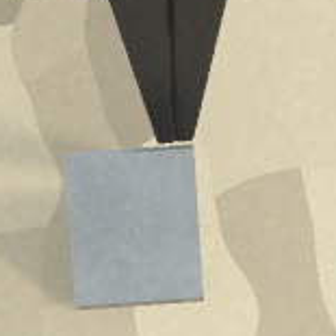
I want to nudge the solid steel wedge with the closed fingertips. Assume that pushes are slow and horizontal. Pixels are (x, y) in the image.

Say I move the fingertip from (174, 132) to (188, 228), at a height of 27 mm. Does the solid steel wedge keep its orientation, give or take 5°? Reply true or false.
false
